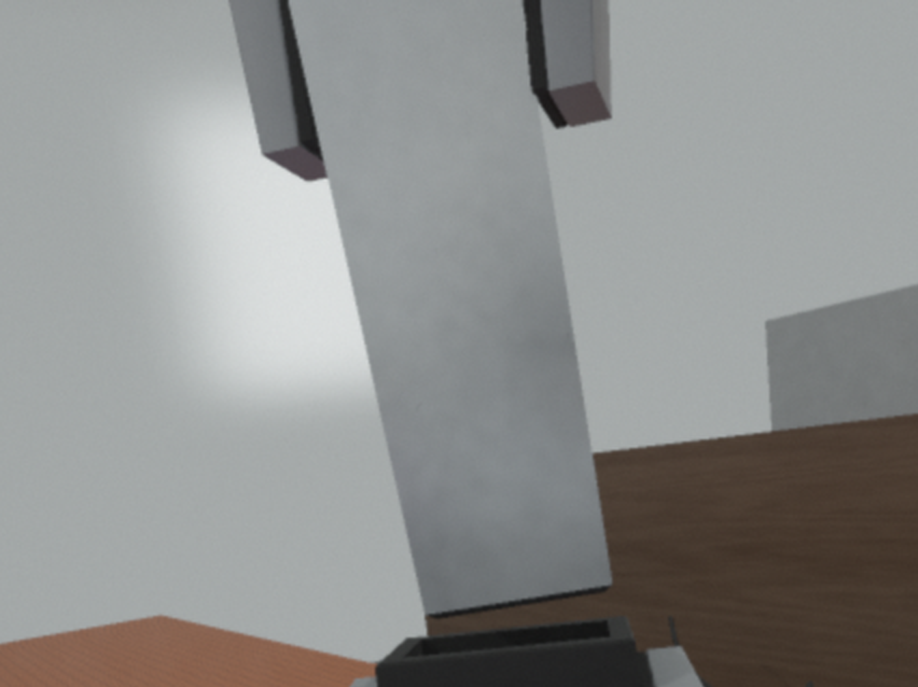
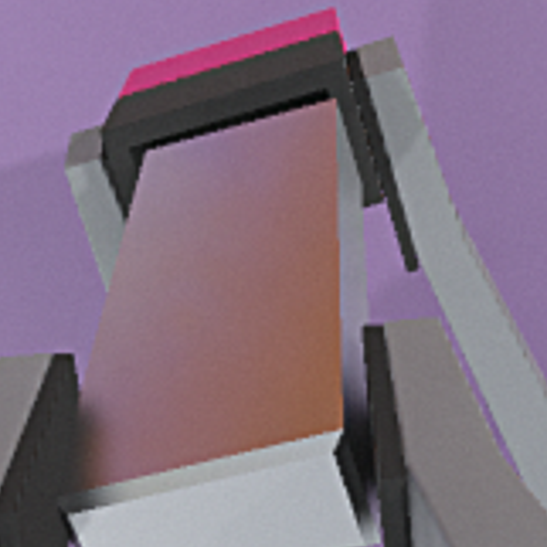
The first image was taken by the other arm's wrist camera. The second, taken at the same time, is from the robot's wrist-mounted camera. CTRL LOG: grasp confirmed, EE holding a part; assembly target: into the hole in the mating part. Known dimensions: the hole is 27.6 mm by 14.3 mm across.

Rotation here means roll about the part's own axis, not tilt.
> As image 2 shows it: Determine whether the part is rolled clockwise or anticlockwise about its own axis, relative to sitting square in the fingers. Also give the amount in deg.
anticlockwise, 11.1°
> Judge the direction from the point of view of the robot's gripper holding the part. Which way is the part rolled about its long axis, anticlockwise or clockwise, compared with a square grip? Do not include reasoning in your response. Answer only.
anticlockwise
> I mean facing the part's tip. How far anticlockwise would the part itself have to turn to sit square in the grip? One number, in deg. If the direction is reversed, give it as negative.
11.1
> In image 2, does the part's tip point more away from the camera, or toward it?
away
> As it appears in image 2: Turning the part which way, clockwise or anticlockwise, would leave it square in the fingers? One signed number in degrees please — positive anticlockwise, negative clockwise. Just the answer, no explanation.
-11.1
